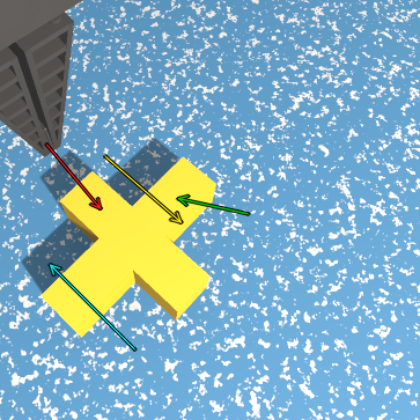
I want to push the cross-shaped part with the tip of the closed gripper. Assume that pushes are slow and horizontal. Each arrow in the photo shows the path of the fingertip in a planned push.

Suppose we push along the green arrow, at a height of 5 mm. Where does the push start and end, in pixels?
From (248, 213) to (178, 198)

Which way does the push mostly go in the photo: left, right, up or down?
left

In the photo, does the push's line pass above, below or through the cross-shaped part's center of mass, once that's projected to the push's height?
Above it

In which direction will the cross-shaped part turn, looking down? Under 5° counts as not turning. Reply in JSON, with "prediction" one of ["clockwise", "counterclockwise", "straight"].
{"prediction": "counterclockwise"}
